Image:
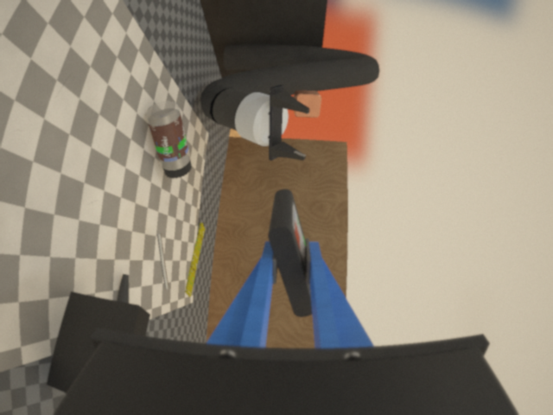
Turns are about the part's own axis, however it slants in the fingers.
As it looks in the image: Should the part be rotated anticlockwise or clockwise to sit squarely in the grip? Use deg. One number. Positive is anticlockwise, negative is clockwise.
-15

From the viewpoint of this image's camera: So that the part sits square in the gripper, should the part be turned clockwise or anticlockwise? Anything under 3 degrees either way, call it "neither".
clockwise
